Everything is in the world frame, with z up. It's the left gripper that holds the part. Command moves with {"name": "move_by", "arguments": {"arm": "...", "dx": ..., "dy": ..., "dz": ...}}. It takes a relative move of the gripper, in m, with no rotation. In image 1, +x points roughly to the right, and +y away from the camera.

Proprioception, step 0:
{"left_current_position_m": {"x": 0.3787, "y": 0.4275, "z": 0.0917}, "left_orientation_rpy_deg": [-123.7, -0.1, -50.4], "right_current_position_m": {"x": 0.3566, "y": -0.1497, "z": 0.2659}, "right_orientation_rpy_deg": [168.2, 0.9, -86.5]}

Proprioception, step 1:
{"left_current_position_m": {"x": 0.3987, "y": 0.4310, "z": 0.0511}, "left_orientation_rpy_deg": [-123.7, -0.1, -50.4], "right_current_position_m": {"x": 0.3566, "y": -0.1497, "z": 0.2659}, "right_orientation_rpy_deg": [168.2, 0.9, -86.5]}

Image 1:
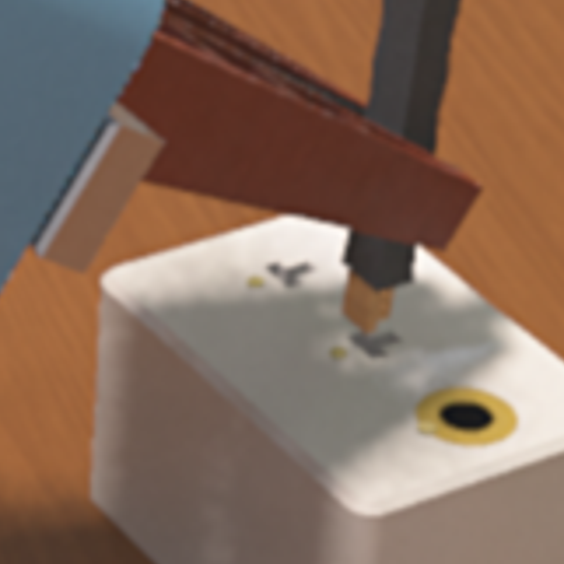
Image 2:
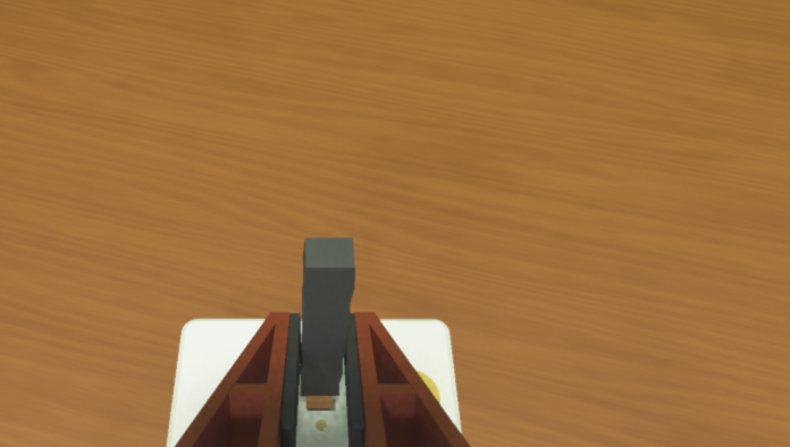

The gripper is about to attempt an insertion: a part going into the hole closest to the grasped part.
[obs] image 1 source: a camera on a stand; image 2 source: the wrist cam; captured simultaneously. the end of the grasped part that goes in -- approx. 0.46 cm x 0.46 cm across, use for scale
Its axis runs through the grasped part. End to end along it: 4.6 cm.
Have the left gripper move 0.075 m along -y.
{"name": "move_by", "arguments": {"arm": "left", "dx": 0.0000, "dy": -0.0750, "dz": 0.0000}}

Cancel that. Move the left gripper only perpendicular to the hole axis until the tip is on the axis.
{"name": "move_by", "arguments": {"arm": "left", "dx": 0.0012, "dy": 0.0003, "dz": 0.0000}}
